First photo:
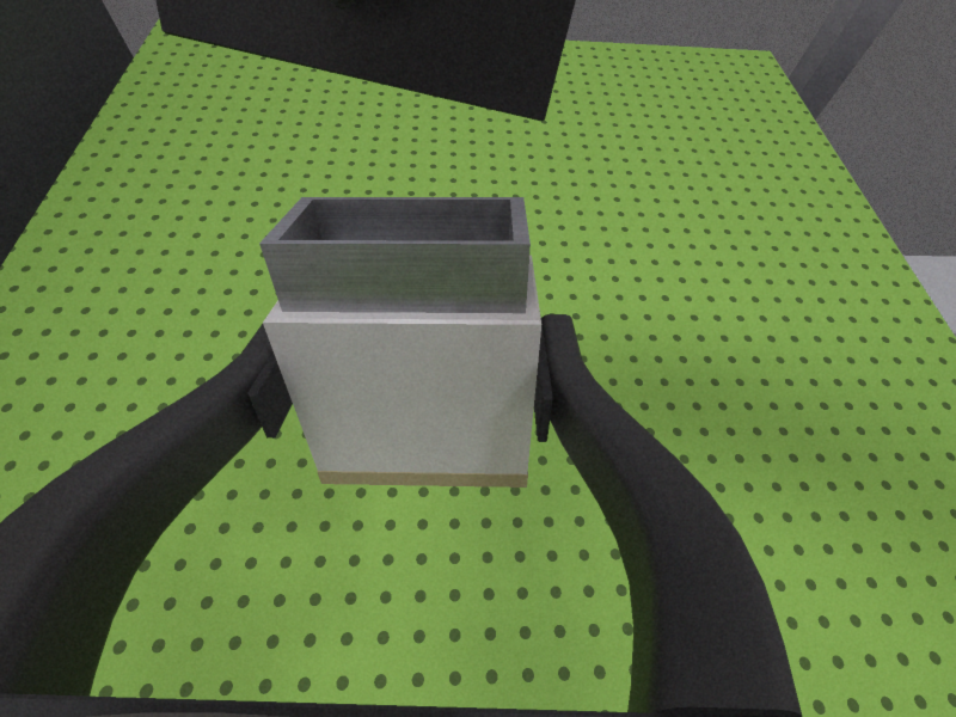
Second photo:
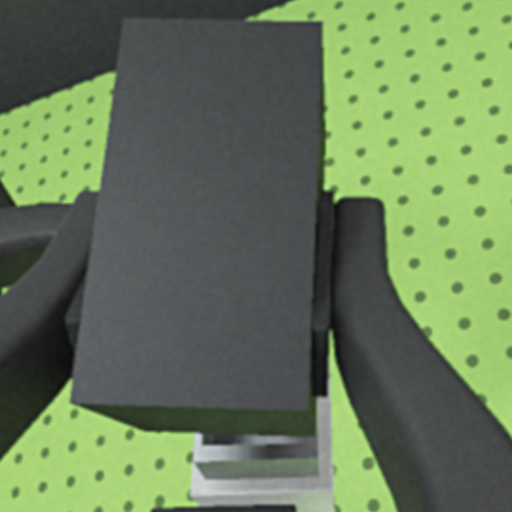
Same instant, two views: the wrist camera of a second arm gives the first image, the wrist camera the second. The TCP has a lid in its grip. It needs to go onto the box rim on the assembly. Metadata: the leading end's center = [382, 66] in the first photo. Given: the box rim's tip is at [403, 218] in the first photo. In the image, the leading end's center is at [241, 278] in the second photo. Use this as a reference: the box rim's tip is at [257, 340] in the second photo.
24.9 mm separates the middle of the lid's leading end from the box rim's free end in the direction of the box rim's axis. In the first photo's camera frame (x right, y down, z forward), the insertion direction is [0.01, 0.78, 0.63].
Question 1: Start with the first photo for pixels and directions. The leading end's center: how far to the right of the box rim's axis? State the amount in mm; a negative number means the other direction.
-1
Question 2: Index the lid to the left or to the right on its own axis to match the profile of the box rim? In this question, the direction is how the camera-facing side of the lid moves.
Right
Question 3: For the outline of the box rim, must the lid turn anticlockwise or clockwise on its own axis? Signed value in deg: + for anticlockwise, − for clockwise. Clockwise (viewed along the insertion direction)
3
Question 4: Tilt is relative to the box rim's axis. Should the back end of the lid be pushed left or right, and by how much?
Left, 11°
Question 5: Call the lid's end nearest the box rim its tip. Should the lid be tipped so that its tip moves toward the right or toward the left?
Its tip should move toward the right.
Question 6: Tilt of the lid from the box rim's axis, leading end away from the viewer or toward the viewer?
Away
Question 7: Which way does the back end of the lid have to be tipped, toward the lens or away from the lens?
Away from the lens
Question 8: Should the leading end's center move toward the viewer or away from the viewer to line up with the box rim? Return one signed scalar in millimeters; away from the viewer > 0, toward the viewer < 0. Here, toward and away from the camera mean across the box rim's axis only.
0
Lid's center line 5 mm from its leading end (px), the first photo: [384, 27]
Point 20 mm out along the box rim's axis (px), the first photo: [390, 100]
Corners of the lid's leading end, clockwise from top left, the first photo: [162, 33], [257, 22], [540, 89], [544, 122]
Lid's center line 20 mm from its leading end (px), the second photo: [223, 236]
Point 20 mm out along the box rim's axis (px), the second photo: [247, 293]
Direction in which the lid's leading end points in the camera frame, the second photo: [0.02, 0.31, 0.95]
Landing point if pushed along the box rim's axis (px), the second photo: [255, 338]
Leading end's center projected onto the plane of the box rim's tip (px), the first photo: [400, 219]
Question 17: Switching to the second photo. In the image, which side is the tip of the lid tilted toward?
Right
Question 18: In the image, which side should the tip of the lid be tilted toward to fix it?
Left
